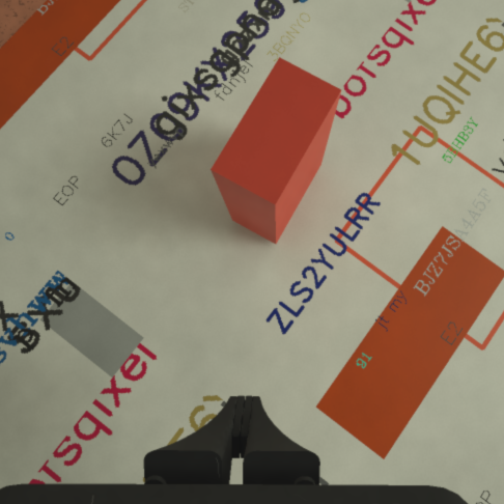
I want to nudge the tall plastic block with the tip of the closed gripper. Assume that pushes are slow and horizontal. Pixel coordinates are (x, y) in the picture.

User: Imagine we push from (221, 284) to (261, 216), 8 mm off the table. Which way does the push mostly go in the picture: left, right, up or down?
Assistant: up

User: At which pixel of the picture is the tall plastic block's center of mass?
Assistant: (277, 166)

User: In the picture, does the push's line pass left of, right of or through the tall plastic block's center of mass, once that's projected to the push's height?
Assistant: Through it

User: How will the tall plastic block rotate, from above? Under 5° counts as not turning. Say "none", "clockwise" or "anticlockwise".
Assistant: none
